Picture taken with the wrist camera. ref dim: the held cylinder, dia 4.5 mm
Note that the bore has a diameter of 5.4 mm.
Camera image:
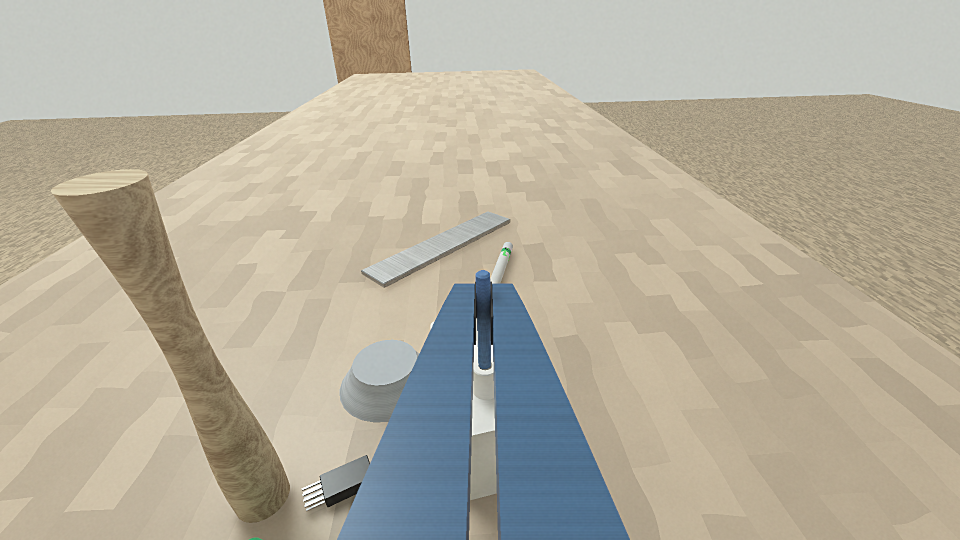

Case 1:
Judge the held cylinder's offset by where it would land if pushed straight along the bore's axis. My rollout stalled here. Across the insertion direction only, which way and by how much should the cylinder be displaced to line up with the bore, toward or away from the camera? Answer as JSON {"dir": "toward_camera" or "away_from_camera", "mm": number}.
{"dir": "away_from_camera", "mm": 7.7}

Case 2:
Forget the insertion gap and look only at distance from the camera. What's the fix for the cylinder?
Move it away from the camera.

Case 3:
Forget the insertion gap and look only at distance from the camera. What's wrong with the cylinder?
Too close to the camera.
